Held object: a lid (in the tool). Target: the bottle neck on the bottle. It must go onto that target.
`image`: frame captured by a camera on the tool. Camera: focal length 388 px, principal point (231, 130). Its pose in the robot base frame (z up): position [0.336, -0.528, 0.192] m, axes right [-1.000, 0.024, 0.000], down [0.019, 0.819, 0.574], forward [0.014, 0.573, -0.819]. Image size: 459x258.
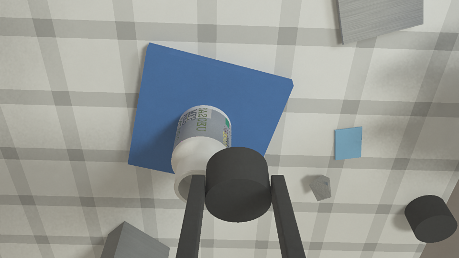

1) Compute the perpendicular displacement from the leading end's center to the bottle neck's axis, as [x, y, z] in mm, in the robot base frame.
[22.3, 16.9, 0.0]

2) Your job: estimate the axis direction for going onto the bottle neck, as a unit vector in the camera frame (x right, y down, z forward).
[0.00, -0.57, 0.82]

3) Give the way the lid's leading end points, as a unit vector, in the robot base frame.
[0.02, -0.08, -1.00]

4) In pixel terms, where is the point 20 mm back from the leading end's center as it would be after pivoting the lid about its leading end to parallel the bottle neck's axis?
(237, 195)

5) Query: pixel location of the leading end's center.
(236, 169)

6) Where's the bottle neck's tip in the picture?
(198, 189)

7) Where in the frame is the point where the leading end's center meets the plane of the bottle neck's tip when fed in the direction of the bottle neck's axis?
(236, 166)

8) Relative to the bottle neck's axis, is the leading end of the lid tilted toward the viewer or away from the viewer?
toward

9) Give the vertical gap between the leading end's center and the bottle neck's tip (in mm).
2 mm

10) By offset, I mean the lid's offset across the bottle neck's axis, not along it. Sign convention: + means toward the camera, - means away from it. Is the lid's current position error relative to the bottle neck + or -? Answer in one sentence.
The error is +.

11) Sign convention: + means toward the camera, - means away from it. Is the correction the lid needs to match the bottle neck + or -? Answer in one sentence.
The correction is -.

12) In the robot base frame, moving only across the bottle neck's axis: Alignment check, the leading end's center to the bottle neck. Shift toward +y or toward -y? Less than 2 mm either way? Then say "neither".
+y

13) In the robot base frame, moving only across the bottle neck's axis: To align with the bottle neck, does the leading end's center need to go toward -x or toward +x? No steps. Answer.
+x

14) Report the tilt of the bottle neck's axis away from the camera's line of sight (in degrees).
44°

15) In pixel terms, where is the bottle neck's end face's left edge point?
(174, 188)

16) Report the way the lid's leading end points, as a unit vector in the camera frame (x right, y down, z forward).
[-0.02, -0.64, 0.77]

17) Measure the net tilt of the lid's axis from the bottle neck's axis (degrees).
5°
